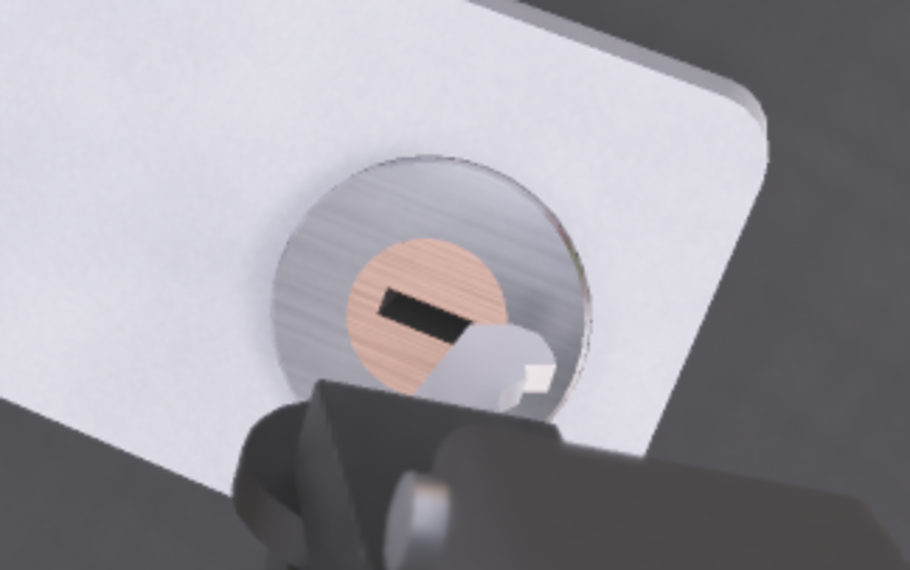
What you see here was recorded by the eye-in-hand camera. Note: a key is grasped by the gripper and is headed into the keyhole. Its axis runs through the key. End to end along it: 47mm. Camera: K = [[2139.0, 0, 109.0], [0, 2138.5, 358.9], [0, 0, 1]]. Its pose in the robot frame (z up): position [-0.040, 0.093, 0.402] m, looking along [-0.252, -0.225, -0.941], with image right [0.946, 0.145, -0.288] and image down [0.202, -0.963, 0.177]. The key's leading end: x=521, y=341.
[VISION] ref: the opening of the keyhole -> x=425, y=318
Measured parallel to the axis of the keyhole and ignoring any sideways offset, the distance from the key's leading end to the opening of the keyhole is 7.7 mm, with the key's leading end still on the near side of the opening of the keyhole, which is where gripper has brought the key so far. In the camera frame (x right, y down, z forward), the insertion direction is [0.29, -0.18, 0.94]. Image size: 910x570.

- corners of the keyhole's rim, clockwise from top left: x=387, y=286, x=475, y=322, x=464, y=350, x=376, y=314
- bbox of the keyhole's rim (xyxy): [376, 286, 475, 350]
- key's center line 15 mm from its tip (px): x=477, y=401
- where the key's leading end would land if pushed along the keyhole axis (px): x=531, y=326
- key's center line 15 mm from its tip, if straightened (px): x=500, y=375
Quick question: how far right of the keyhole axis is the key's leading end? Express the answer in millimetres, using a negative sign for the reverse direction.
+9.0
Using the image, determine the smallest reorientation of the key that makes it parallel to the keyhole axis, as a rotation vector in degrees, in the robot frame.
[-9, 5, 0]
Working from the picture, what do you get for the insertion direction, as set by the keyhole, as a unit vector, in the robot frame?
[0.00, 0.00, -1.00]
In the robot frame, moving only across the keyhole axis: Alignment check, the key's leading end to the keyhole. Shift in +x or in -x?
-x
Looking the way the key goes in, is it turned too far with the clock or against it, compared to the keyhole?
Against it
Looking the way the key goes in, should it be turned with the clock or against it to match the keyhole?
With it
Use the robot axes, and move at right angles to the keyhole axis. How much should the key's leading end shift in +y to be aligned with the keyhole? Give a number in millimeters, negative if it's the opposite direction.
-1.1
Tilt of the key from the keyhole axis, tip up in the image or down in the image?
up
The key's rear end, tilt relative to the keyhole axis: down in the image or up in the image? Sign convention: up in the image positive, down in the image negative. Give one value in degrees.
-8
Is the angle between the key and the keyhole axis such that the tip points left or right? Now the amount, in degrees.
right, 6°
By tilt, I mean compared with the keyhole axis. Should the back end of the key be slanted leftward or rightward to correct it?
It should be slanted rightward.
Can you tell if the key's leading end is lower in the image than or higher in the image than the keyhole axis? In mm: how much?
lower, 0.3 mm
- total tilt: 11°
